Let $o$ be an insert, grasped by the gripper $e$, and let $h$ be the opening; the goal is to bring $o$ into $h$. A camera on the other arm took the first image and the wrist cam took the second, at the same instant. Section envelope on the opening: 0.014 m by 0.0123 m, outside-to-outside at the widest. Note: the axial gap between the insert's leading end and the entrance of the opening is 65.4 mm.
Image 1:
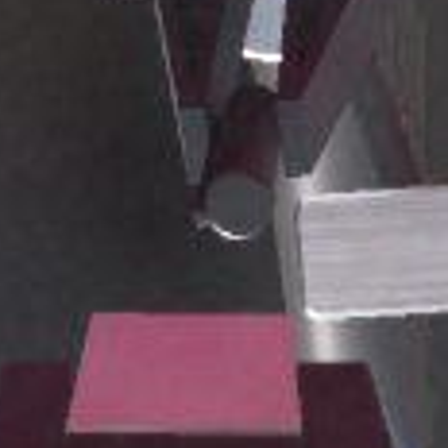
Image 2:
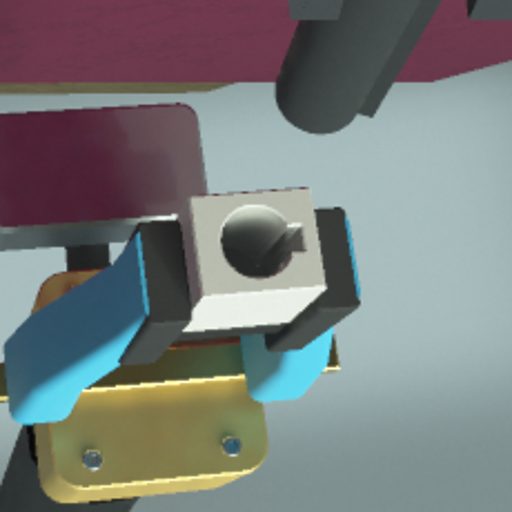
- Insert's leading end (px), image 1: (238, 205)
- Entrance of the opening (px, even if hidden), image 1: (190, 394)
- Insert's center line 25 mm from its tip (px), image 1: (246, 157)
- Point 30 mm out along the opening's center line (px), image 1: (195, 297)
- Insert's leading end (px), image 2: (317, 95)
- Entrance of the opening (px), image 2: (257, 241)
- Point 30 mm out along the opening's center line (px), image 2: (299, 188)
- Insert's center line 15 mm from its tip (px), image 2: (340, 45)
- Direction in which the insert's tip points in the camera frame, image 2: [-0.04, 0.30, 0.95]
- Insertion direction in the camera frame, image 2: [-0.10, 0.28, 0.95]
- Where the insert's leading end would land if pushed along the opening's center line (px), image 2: (220, 235)
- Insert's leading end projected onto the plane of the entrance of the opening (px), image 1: (245, 381)
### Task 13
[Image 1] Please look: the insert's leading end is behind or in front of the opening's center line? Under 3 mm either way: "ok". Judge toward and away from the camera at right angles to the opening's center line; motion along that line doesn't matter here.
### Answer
ok
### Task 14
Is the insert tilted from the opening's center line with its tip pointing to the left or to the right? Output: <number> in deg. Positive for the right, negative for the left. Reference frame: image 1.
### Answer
-4
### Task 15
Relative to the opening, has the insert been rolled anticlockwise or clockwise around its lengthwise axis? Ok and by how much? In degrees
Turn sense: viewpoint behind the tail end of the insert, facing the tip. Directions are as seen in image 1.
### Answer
21° clockwise
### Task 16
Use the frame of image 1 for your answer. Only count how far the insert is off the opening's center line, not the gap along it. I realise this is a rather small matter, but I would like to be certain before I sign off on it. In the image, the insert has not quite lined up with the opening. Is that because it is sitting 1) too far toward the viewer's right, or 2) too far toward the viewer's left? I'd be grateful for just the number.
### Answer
1
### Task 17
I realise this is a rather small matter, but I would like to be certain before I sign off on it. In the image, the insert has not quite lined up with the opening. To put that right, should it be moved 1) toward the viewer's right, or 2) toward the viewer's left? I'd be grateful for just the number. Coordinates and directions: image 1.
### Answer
2
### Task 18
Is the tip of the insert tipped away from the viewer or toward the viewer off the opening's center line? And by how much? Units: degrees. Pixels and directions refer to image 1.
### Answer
2° away
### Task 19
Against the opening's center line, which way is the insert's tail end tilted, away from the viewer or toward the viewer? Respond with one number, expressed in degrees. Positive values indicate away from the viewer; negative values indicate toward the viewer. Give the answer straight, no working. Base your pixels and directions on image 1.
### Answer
-2
